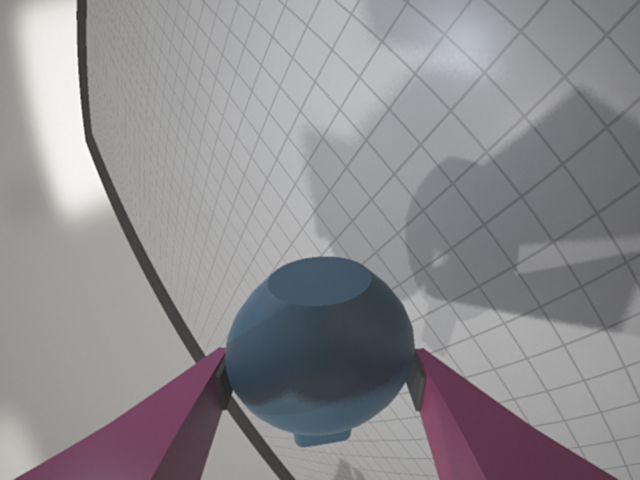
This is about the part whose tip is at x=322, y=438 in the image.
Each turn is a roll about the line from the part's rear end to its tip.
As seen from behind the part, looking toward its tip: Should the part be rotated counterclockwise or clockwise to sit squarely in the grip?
clockwise
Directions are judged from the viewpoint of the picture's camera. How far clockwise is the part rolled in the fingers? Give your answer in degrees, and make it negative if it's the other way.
-11
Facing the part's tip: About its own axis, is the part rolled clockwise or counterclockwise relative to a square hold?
clockwise
